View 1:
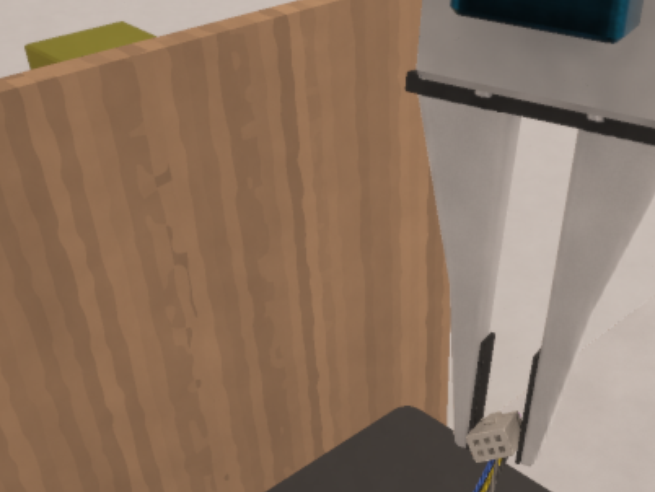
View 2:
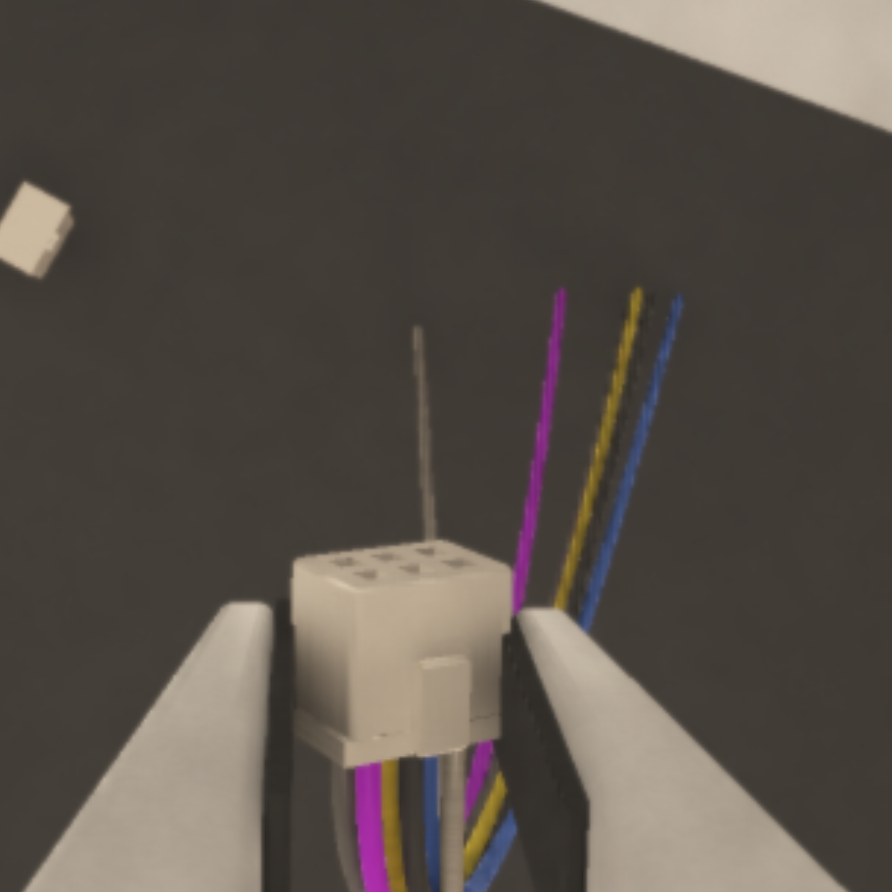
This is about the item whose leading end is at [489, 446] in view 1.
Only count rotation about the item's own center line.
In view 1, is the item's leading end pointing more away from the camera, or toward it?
Toward
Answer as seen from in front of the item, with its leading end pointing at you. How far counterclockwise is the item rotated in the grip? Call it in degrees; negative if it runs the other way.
+29.1
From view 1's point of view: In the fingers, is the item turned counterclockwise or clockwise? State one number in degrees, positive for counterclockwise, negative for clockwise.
+29.1
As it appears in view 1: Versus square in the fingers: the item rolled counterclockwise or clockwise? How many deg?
Counterclockwise, 29.1 deg
